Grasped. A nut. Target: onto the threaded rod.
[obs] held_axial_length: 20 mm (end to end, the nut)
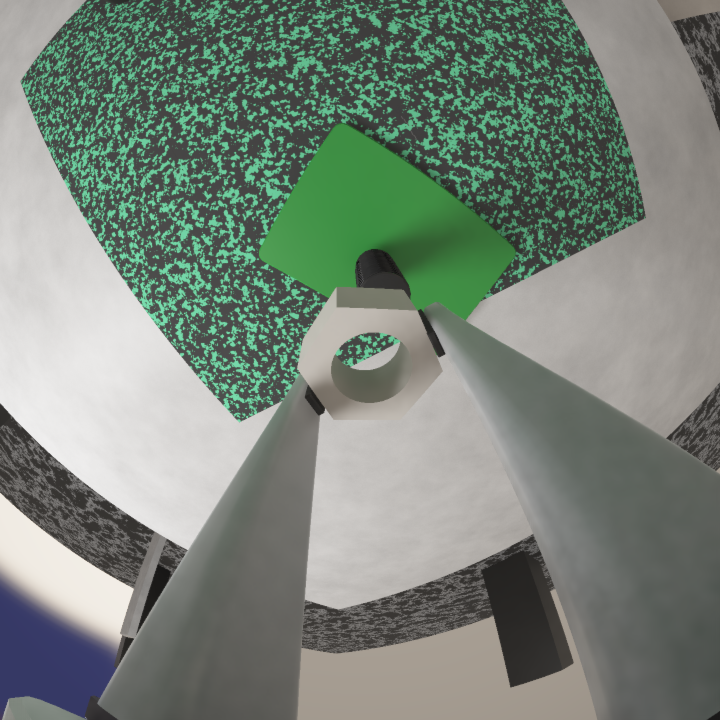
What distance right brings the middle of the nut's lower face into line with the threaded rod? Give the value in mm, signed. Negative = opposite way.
10.5

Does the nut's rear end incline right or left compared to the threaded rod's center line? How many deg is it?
2 deg right

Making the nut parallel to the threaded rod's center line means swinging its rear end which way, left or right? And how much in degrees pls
2 deg left

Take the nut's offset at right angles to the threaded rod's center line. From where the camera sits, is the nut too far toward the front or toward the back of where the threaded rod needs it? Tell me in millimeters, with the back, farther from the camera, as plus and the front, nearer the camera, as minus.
+3.1 mm
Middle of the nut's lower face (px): (366, 340)
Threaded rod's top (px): (384, 298)
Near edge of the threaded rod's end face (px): (380, 274)
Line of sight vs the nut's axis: 26 deg
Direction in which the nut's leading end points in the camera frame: [-0.07, -0.48, 0.87]
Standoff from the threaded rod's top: 30.5 mm
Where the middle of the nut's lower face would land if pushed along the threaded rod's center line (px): (362, 309)
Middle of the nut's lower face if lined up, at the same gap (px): (394, 326)
